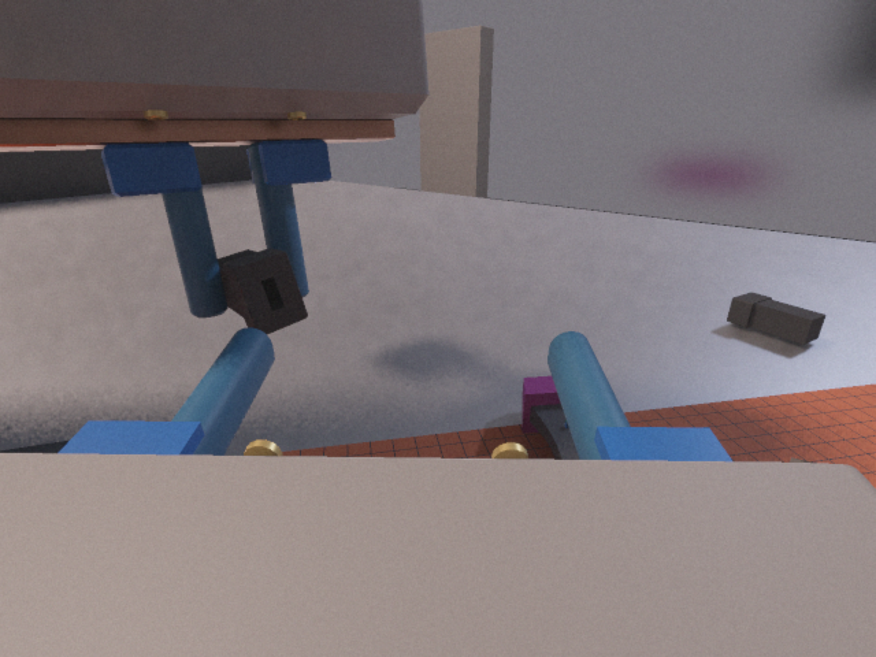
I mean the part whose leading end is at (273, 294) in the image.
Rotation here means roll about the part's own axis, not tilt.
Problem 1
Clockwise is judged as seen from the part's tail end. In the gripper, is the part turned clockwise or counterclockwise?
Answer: Clockwise
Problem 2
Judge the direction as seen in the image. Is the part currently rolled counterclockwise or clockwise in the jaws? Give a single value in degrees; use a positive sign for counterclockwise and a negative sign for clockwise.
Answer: 10
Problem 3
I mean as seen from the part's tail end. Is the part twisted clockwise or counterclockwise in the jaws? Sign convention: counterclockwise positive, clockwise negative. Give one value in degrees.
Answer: -10
